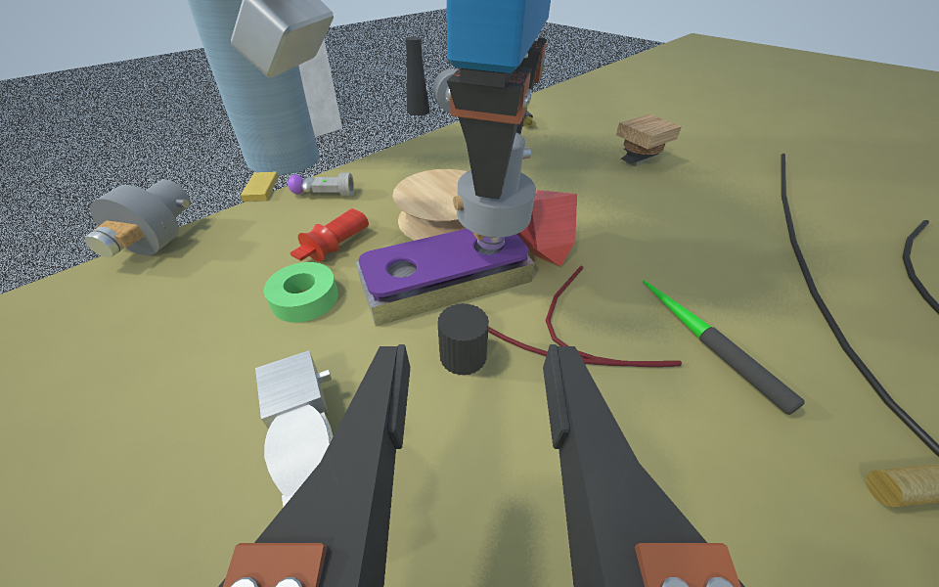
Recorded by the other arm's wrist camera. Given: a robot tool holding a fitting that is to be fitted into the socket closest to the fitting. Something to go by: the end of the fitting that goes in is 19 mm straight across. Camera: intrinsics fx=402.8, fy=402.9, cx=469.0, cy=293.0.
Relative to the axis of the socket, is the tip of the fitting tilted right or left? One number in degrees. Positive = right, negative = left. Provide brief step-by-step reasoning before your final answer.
Tip at (490, 241)
30 mm back along its center line: (494, 204)
If it were straight, that would be at (492, 203)
The difference has a component of 1.9 px right
At about 1.56 px/mm, that's 1.9 / 1.56 = 1.2 mm
Its rear end leans asin(1.2 / 30) = 2° that way, so its tip points left
Answer: -2
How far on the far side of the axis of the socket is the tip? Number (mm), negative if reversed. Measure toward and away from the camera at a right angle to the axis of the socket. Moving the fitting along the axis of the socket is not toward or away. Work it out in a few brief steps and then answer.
Tip at (490, 241), socket at (488, 245)
Gap along the axis ≈ 3.5 mm
Pushed straight in, it lands at (490, 245)
Its miss has a component of 0.3 px towards the camera
Scale that way ≈ 0.86 px/mm
Offset = 0.3 / 0.86 = 0.3 mm
Answer: -0.3
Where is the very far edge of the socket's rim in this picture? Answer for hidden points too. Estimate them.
(488, 237)
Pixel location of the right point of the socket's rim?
(501, 245)
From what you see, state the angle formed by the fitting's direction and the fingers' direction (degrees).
3
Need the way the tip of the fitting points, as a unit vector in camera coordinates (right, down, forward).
[-0.05, 0.69, 0.72]
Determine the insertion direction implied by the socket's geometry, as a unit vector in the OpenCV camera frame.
[-0.01, 0.73, 0.69]
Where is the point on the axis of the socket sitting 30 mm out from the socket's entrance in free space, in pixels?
(490, 207)
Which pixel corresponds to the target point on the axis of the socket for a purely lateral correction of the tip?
(488, 241)
